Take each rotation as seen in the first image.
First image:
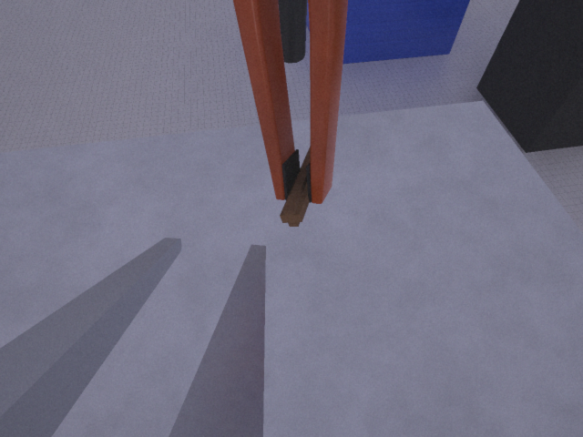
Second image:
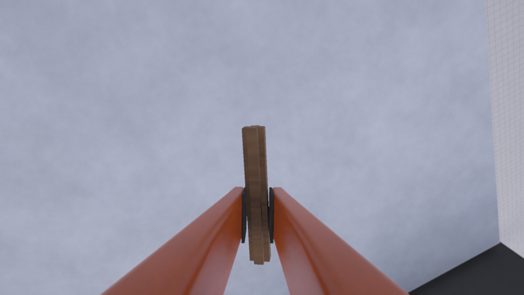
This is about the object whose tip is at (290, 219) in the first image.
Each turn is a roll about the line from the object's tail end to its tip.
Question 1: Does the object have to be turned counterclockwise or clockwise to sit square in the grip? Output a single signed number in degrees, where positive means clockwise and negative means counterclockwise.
10
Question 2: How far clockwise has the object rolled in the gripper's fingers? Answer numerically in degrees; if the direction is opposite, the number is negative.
-10
